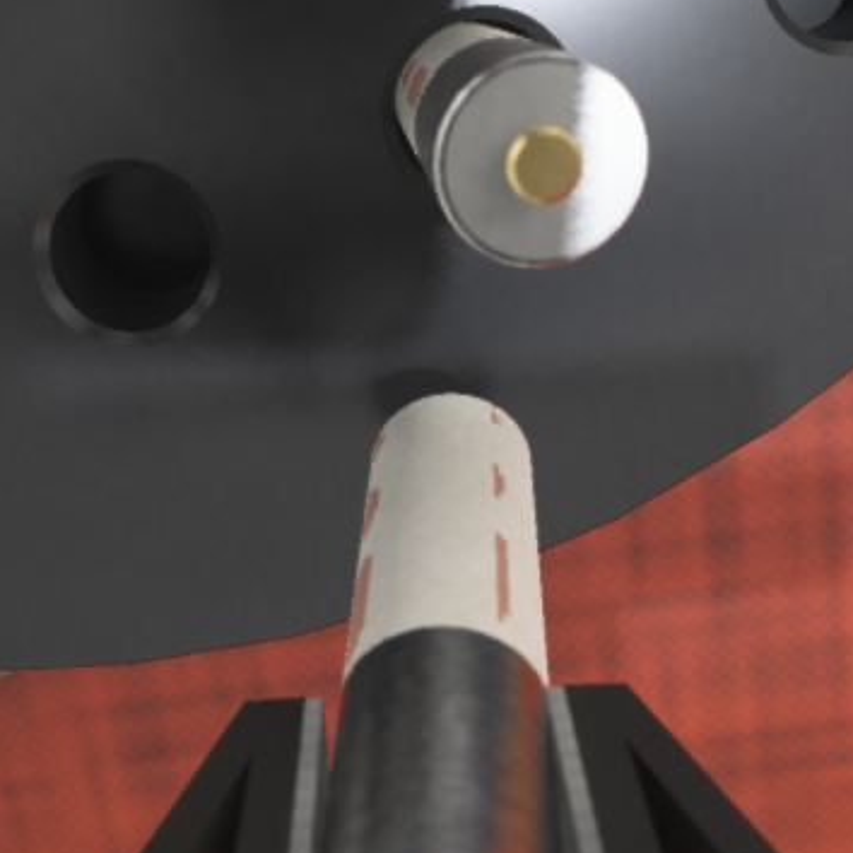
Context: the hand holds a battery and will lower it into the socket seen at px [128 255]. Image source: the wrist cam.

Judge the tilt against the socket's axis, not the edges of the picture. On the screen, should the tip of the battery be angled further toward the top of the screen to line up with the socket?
No

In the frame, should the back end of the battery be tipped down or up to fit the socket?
up

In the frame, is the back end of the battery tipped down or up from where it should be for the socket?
down

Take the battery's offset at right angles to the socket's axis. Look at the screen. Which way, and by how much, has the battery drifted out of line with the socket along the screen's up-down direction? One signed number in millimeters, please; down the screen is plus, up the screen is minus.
+11.9 mm

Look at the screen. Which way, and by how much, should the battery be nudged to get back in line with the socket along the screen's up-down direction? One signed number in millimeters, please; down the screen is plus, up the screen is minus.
-11.9 mm

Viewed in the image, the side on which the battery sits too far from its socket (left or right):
Right

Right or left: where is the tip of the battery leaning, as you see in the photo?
right
